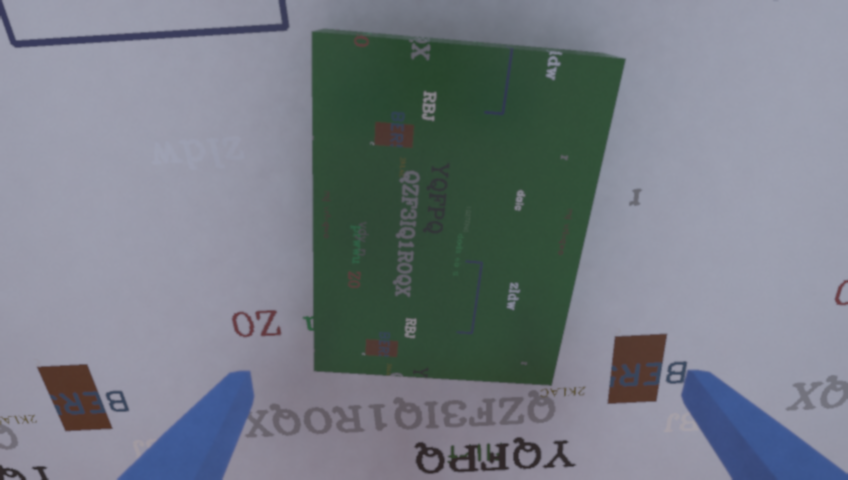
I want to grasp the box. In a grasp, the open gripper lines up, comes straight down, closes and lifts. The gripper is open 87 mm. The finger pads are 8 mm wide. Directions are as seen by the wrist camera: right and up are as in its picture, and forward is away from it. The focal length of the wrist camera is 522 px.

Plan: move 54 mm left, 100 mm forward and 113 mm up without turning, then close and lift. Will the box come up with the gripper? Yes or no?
No
